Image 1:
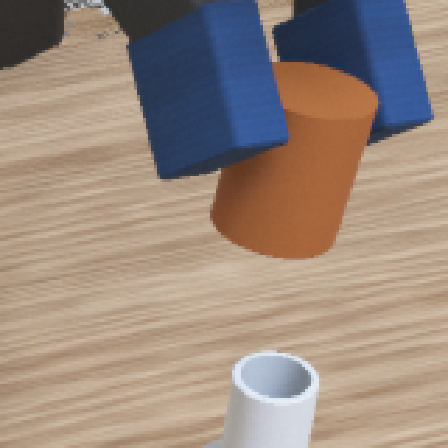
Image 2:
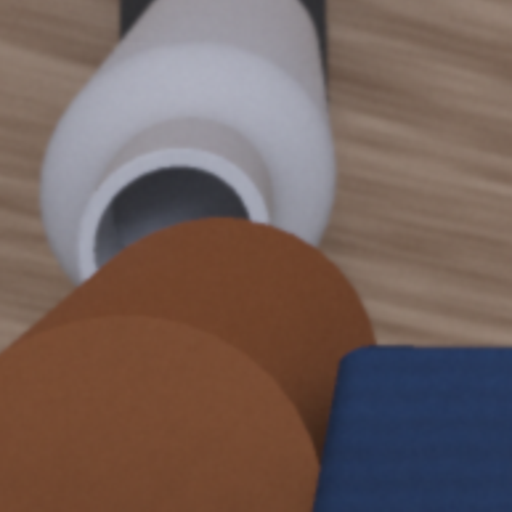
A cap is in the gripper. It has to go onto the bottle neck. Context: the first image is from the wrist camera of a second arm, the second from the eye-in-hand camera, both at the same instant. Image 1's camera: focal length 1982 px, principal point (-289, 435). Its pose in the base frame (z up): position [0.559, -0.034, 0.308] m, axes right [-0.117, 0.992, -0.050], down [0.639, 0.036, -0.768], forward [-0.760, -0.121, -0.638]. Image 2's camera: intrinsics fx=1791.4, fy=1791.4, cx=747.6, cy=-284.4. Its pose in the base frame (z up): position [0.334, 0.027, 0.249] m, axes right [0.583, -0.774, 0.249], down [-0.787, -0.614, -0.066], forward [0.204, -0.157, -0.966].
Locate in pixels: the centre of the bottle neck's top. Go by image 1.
(275, 376)
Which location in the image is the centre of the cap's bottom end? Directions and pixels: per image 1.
(271, 227)
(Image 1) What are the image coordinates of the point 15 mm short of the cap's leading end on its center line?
(298, 136)
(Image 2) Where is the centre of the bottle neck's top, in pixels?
(174, 243)
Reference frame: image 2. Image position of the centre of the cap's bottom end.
(216, 381)
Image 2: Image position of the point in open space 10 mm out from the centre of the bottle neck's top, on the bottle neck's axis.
(164, 276)
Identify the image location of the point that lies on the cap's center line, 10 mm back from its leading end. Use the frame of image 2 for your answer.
(177, 437)
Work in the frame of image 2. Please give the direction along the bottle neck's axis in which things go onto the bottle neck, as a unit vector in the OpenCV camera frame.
[-0.25, 0.07, 0.97]
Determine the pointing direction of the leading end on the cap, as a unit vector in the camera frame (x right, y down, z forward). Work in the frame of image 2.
[-0.09, 0.08, 0.99]
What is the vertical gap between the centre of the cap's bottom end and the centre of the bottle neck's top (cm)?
2.84 cm
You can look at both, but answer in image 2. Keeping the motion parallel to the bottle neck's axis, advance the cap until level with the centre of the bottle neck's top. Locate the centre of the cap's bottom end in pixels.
(231, 266)
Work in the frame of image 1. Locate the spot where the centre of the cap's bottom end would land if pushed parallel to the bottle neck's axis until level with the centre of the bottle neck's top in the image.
(248, 378)
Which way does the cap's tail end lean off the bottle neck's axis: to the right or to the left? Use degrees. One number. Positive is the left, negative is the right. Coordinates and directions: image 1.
-7
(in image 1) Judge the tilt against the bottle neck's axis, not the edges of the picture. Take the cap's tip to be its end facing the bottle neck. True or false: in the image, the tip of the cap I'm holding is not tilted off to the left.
False
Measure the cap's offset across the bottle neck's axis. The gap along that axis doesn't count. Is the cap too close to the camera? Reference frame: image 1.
Yes.
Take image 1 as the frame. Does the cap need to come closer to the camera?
No.
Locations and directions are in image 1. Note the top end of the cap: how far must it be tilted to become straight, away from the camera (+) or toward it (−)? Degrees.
-6°
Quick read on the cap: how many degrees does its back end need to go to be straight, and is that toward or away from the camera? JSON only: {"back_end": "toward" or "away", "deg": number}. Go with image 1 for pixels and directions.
{"back_end": "toward", "deg": 6}
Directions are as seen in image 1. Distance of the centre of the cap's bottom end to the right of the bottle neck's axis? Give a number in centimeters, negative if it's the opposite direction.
-0.41
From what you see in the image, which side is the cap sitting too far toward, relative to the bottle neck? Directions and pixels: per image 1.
The left
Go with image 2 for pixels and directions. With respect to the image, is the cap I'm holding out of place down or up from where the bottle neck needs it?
down
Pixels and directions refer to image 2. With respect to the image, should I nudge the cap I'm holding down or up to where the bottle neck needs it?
up
